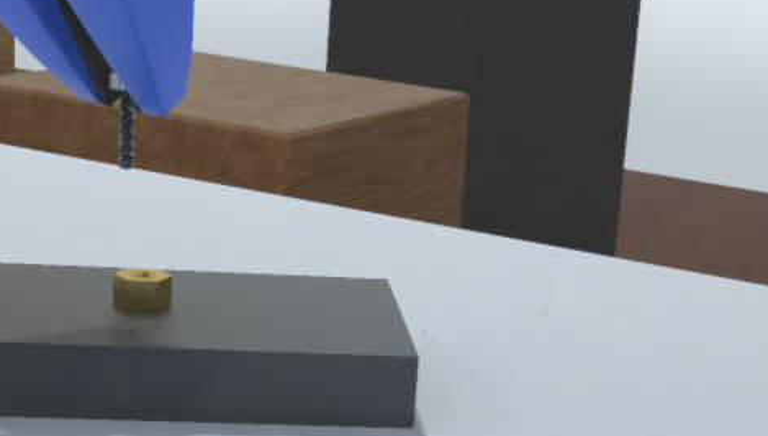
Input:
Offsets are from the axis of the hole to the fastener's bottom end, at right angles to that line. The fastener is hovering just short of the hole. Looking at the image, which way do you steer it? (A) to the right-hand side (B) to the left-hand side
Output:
A

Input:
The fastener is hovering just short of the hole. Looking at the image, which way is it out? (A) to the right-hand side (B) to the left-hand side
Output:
B

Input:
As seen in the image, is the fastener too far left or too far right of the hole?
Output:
Too far left

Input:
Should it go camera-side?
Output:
No.
